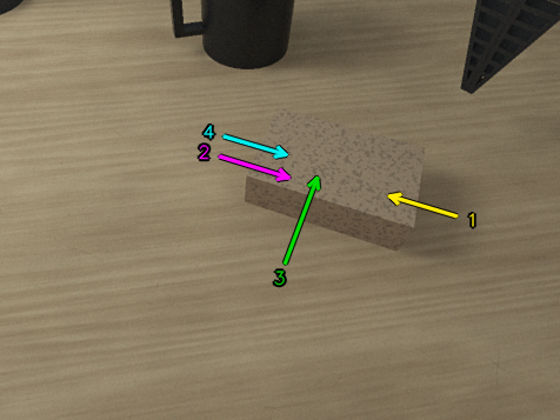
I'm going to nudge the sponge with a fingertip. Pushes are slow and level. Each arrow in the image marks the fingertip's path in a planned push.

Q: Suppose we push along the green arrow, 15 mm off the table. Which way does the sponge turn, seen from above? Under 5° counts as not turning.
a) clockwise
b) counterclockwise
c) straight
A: a
